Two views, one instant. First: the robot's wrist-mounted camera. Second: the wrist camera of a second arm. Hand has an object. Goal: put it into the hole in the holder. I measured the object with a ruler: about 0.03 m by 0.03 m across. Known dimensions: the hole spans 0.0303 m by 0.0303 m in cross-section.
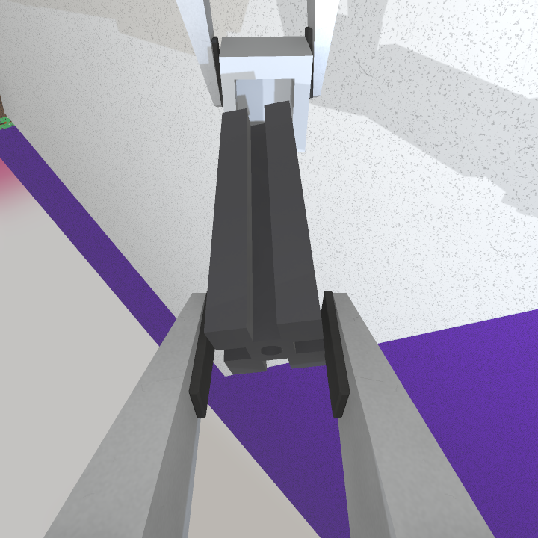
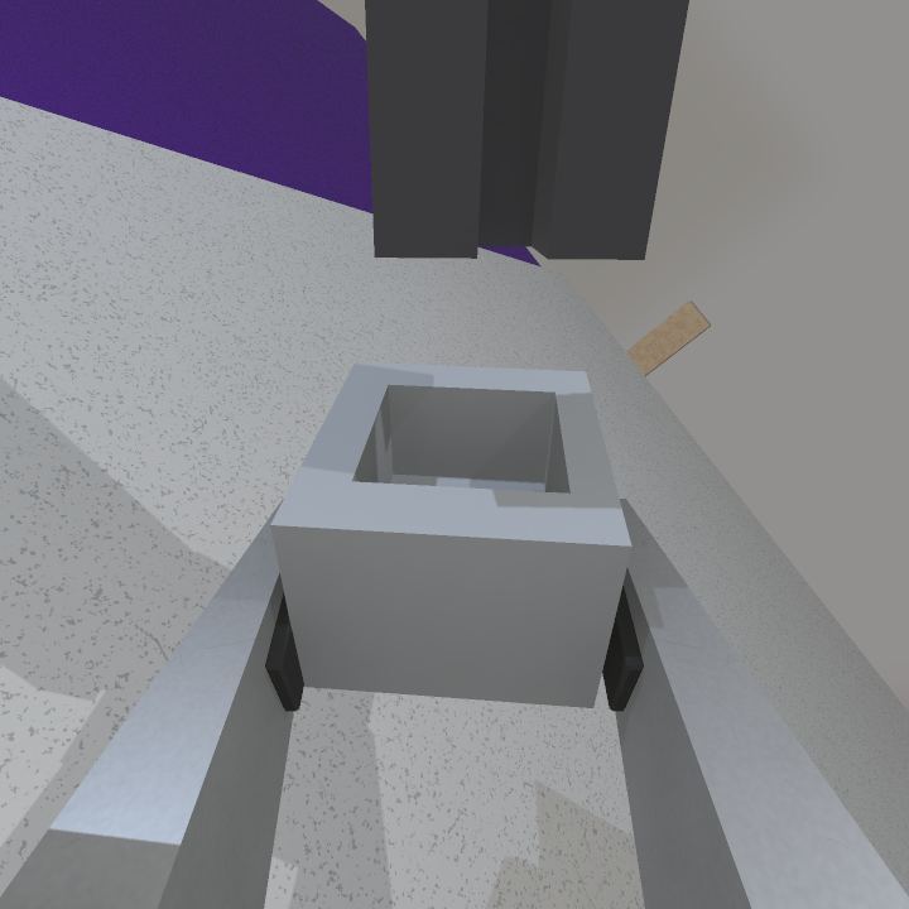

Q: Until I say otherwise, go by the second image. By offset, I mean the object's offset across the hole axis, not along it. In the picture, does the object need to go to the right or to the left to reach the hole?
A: It needs to go to the left.
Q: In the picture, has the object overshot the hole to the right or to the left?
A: It has overshot to the right.
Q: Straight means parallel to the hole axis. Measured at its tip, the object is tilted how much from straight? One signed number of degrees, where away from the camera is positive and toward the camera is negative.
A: -5°
